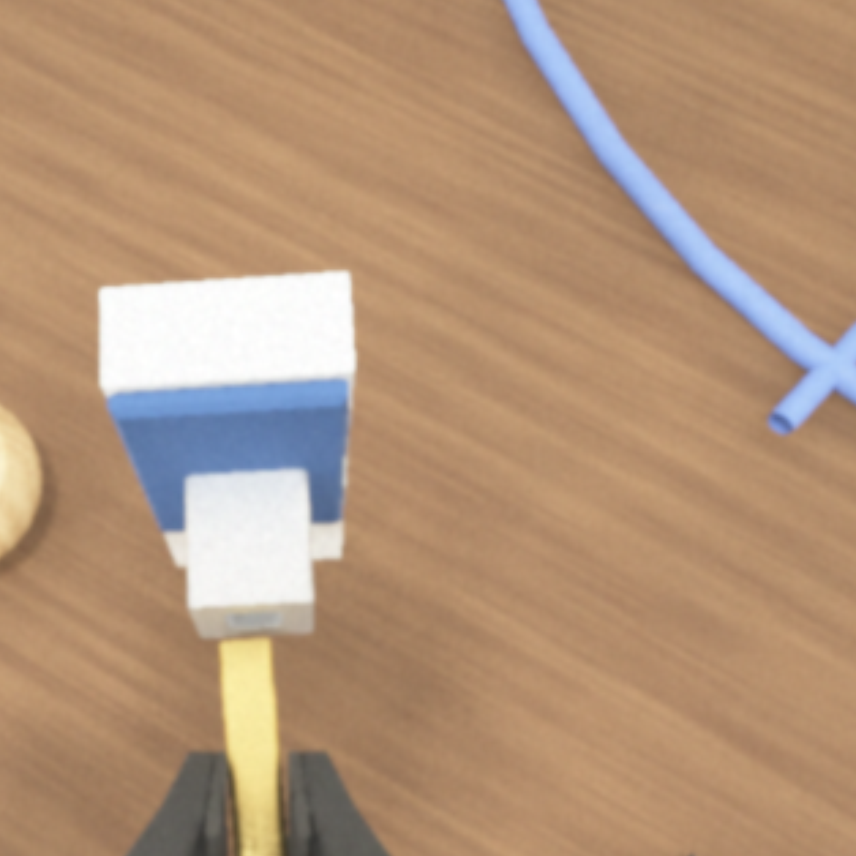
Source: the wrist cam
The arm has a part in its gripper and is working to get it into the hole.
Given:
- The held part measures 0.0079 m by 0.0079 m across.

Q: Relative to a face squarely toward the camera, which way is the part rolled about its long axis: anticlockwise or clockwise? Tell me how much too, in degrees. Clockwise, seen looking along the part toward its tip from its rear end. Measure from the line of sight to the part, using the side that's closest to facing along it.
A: 0.4° clockwise
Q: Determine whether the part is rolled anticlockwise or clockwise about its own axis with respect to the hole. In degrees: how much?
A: 3.3° clockwise
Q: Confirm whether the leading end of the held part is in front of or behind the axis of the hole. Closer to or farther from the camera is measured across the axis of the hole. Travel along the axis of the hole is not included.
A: Behind
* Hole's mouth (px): [254, 620]
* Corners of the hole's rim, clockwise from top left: [224, 614], [280, 611], [282, 626], [228, 629]
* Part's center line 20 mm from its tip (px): [255, 776]
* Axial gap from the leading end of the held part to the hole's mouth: 0.0020 m
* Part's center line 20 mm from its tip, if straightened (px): [249, 777]
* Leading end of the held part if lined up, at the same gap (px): [254, 633]
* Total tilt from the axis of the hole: 2.3°
